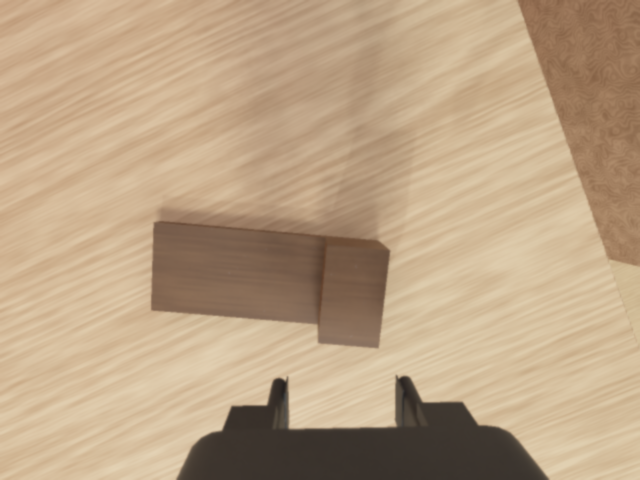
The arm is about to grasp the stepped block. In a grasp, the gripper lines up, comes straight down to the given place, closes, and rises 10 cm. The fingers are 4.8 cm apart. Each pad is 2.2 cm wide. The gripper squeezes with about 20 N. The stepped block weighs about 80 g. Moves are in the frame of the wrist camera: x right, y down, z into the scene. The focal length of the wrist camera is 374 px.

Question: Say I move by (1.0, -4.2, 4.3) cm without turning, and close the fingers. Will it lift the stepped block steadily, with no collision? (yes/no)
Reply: yes

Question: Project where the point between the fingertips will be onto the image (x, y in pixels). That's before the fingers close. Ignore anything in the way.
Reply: (355, 292)

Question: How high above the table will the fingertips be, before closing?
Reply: 3.2 cm
